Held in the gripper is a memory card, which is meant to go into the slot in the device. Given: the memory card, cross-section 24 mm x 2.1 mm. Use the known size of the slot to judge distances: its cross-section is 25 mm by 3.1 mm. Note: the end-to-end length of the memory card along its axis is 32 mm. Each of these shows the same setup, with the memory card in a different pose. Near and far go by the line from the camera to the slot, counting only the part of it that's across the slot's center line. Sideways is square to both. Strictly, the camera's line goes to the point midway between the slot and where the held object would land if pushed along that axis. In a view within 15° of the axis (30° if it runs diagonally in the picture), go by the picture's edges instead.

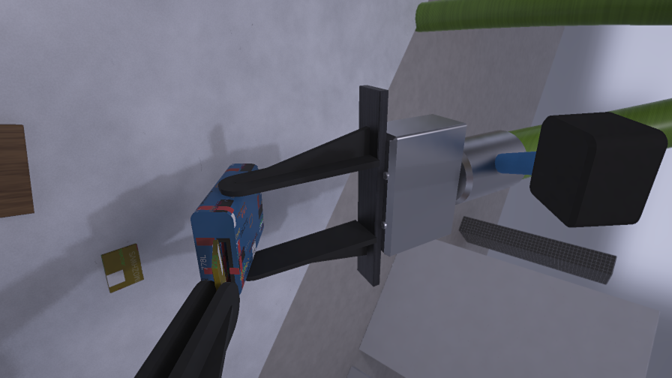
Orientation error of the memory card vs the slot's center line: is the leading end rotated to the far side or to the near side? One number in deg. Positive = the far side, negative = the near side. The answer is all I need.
+19.6
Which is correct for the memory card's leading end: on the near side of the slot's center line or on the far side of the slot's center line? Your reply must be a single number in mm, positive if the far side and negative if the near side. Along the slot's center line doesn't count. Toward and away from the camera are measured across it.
-4
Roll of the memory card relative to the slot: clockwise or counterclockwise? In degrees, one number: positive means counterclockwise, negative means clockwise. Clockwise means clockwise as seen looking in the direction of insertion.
+5.4

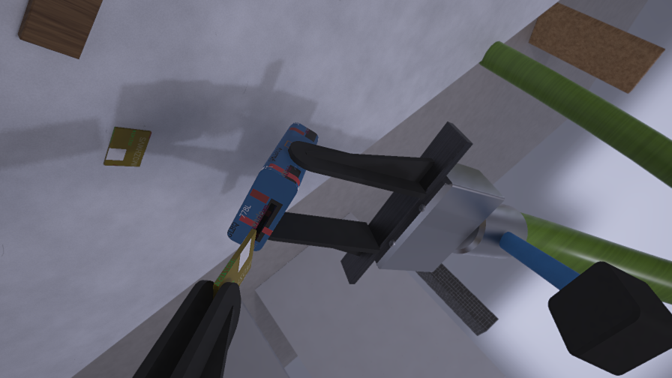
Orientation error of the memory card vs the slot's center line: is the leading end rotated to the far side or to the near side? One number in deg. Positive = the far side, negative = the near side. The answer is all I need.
-4.8
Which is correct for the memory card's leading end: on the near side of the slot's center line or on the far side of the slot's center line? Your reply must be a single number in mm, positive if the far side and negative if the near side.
+2
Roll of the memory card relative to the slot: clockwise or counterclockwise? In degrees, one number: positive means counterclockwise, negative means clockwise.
+15.9

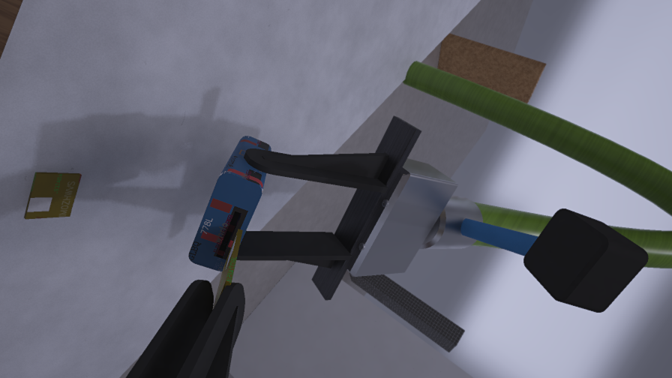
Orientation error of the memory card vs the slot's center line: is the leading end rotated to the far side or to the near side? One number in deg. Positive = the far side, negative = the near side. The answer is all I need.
-5.2
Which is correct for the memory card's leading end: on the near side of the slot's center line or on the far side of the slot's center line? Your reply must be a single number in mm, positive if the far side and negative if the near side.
+6
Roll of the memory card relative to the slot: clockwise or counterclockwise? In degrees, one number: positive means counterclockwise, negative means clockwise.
+2.7

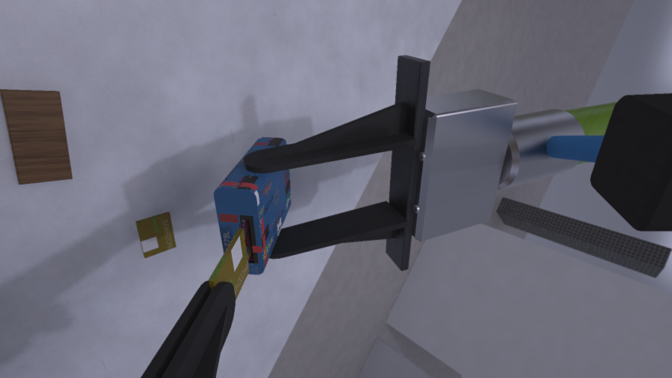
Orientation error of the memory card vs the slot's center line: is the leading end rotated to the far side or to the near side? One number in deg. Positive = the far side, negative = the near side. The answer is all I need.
0.0
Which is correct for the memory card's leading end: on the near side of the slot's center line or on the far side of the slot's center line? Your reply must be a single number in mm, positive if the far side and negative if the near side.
0
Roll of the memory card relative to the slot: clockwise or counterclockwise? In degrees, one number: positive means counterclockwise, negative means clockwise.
0.0

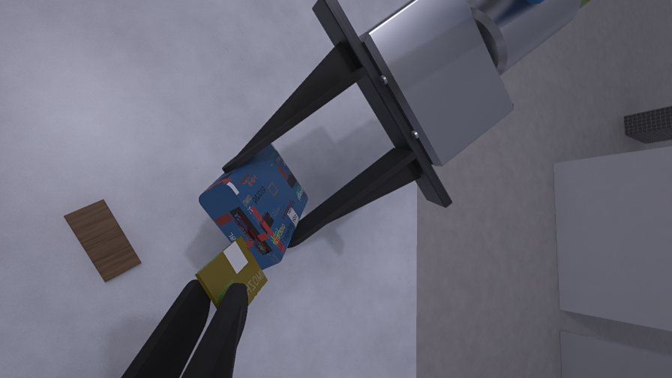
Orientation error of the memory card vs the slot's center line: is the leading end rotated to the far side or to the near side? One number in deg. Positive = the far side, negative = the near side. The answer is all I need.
+3.8
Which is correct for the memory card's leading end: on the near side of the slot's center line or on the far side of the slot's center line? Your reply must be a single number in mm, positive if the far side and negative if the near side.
+3
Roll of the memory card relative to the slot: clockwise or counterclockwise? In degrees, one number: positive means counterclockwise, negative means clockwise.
-0.9

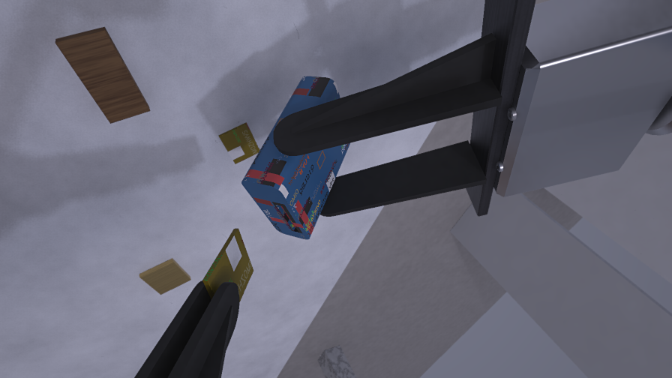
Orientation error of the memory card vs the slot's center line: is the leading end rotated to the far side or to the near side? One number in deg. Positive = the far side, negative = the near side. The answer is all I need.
+34.1
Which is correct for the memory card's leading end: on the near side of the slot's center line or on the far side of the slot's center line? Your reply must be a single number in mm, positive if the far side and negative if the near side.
+10
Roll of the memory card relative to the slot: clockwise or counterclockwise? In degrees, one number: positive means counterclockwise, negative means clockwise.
+4.4
